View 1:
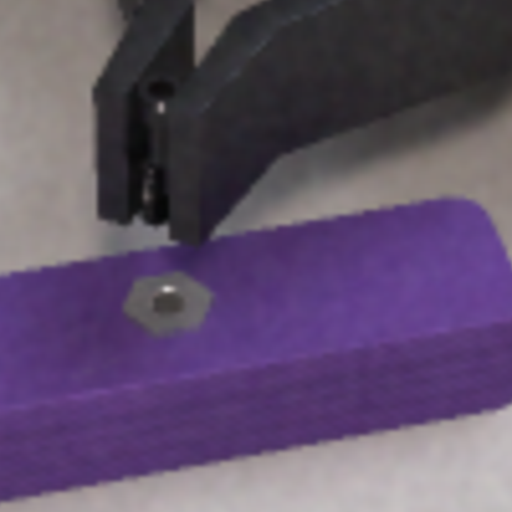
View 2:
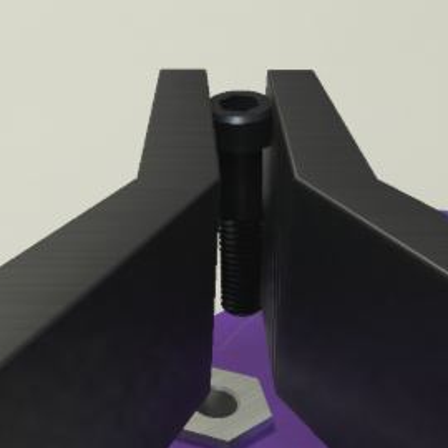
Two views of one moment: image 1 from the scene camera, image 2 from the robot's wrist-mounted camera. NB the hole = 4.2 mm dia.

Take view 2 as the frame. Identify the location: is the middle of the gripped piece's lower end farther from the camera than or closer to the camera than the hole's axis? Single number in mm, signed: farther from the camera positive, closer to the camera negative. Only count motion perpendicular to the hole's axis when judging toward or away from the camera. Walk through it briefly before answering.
View 2: leading end at [242, 305], hole at [215, 401]
View 1: leading end at [155, 216], hole at [168, 301]
Let g be the gap along the axis, d the offset away from view 2's camera, and s the offset to the right in view 2
s ≈ 2.0 mm
In view 2 it looks 8.7 mm out along the axis: 0.76 g + 0.65 d - 0.01 s = 8.7
In view 1 it looks 10.1 mm out along the axis: 0.74 g - 0.57 d + 0.35 s = 10.1
Solving: g = 12.1 mm, d = -0.8 mm
Answer: -0.8
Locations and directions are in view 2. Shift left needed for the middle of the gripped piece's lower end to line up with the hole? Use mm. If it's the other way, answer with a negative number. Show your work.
Leading end at [242, 305], hole at [215, 401]
Gap along the axis ≈ 12.1 mm
Pushed straight in, it lands at [235, 408]
Its miss has a component of 20.3 px right
Scale that way ≈ 10.4 px/mm
Offset = 20.3 / 10.4 = 2.0 mm
Answer: 2.0
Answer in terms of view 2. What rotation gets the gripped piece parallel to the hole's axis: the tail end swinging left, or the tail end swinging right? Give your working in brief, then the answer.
Leading end at [242, 305]
20 mm back along its center line: [238, 104]
If it were straight, that would be at [255, 106]
The difference has a component of 17.0 px left
At about 12.18 px/mm, that's 17.0 / 12.18 = 1.4 mm
Its tail end leans asin(1.4 / 20) = 4° that way, so its leading end points right
Answer: Right
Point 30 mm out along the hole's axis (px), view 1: [164, 107]
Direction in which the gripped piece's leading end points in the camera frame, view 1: [-0.04, 0.72, 0.69]
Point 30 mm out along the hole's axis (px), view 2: [231, 124]
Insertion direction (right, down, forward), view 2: [0.00, 0.87, 0.50]
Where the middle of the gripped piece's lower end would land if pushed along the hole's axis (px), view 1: [157, 292]
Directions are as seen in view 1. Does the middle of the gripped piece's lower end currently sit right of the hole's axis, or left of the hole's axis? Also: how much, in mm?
1.2 mm left
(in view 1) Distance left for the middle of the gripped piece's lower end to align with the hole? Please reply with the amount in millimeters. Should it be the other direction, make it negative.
-1.2
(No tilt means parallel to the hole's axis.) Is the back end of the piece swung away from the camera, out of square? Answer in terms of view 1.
No
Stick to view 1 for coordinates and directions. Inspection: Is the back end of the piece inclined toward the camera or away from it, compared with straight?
The back end is inclined 3° toward the camera.
